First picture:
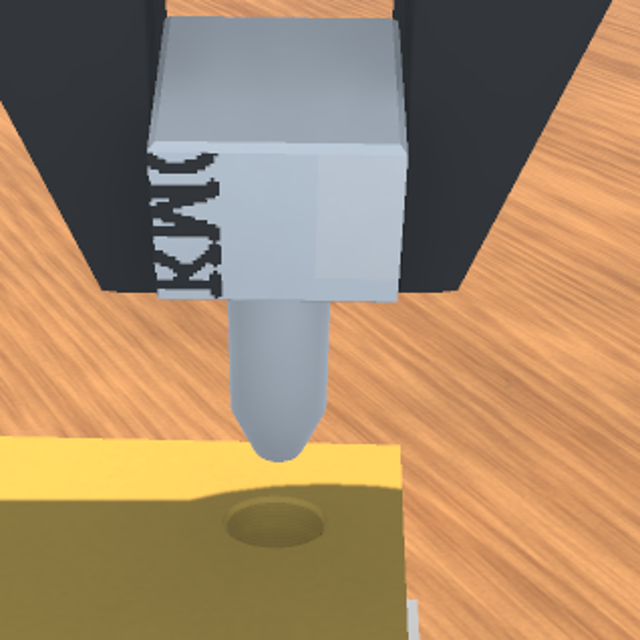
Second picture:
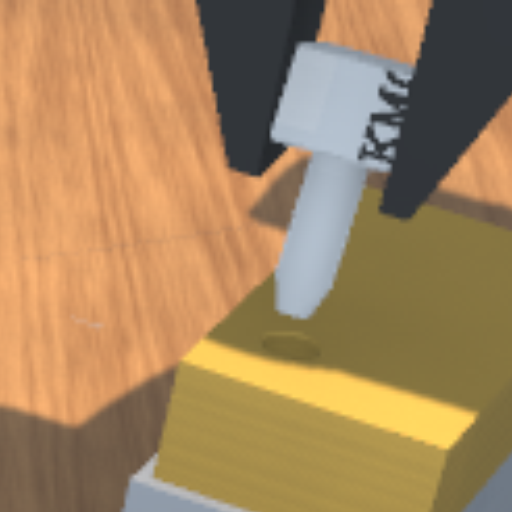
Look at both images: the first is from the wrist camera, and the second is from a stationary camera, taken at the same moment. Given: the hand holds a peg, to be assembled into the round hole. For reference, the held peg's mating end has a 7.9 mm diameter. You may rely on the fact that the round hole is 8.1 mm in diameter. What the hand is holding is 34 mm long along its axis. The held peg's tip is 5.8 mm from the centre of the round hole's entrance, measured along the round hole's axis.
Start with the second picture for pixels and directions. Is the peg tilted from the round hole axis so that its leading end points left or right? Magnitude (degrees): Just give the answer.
left, 4 degrees

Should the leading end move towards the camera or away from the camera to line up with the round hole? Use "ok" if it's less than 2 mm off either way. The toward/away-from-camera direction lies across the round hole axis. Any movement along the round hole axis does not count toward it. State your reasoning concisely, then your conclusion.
The second picture: leading end at (292, 314), round hole at (291, 345)
The first picture: leading end at (278, 443), round hole at (275, 521)
Let g be the gap along the axis, d the offset away from the second picture's camera, and s the offset to the right in the second picture
s ≈ -0.9 mm
In the second picture it looks 4.1 mm out along the axis: 0.91 g + 0.42 d = 4.1
In the first picture it looks 6.4 mm out along the axis: 0.87 g - 0.47 d - 0.1 s = 6.4
Solving: g = 5.8 mm, d = -2.7 mm
Final answer: away

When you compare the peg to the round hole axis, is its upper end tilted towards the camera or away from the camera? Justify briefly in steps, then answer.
If it were straight, the peg would be seen about 66° from end-on
It's seen about 83° from end-on
Its upper end leans 83 - 66 = 17° away from the camera, so its leading end points towards the camera
Final answer: away
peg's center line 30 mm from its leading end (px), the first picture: (279, 134)
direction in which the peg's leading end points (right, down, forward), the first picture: [0.00, 0.69, 0.72]
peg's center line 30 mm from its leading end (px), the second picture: (362, 92)
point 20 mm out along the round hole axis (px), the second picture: (325, 209)
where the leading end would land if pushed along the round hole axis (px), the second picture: (283, 352)
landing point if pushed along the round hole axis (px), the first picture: (278, 504)

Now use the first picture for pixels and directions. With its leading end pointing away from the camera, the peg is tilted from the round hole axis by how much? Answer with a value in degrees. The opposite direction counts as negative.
+18

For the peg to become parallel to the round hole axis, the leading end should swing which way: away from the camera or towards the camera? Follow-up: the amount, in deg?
towards, 18 degrees
